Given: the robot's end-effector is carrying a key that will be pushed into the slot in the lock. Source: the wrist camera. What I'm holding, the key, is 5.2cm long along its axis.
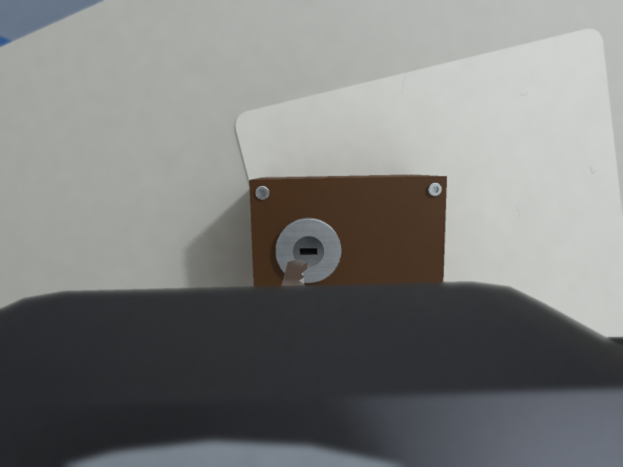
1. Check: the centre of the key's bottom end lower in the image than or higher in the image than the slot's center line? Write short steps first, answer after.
Leading end at [298, 262], slot at [308, 251]
Gap along the axis ≈ 24.9 mm
Pushed straight in, it lands at [299, 249]
Its miss has a component of 2.0 px up in the image
Scale that way ≈ 2.3 px/mm
Offset = 2.0 / 2.3 = 0.9 mm
=> Higher
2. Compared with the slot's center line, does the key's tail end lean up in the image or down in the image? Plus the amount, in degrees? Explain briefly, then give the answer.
Leading end at [298, 262]
20 mm back along its center line: [294, 283]
If it were straight, that would be at [298, 277]
The difference has a component of 6.2 px down in the image
At about 3.06 px/mm, that's 6.2 / 3.06 = 2.0 mm
Its tail end leans asin(2.0 / 20) = 6° that way, so its leading end points up in the image
=> Down, 6°
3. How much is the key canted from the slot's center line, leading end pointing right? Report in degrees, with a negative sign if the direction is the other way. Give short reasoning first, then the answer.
Leading end at [298, 262]
20 mm back along its center line: [294, 283]
If it were straight, that would be at [298, 277]
The difference has a component of 3.4 px left
At about 3.16 px/mm, that's 3.4 / 3.16 = 1.1 mm
Its tail end leans asin(1.1 / 20) = 3° that way, so its leading end points right
=> 3
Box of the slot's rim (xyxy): [299, 248, 317, 254]
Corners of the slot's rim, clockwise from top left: [299, 248], [317, 248], [317, 254], [299, 254]
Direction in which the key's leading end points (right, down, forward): [0.03, -0.26, 0.97]
